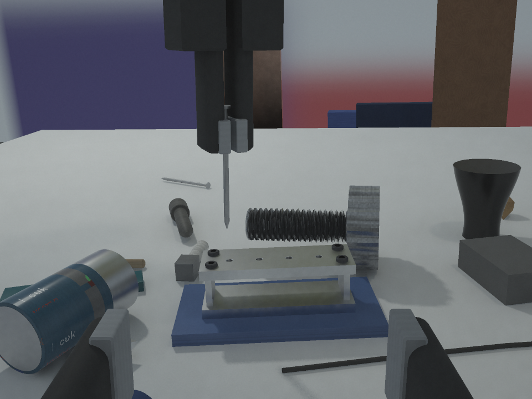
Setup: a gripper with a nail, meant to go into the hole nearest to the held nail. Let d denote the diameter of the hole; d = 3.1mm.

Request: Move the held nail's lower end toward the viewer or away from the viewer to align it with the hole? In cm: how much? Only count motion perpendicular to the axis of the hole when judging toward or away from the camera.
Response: 0.04 cm away
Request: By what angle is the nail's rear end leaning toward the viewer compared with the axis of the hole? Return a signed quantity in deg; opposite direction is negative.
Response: -1
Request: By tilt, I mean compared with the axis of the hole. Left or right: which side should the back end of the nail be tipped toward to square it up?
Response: Left
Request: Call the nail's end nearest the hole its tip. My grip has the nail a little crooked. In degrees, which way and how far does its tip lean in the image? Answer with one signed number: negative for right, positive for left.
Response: 2°
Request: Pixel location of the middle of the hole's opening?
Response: x=229, y=260
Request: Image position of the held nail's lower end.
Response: x=227, y=228
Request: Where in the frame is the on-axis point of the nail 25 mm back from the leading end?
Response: x=226, y=176
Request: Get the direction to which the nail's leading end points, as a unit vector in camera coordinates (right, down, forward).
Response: [0.00, 0.96, 0.28]
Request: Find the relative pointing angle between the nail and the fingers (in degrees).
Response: 0
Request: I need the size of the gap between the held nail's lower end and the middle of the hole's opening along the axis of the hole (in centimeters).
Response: 1.61
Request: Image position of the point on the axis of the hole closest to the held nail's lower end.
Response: x=227, y=228
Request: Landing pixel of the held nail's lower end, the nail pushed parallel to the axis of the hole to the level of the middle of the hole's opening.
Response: x=228, y=260
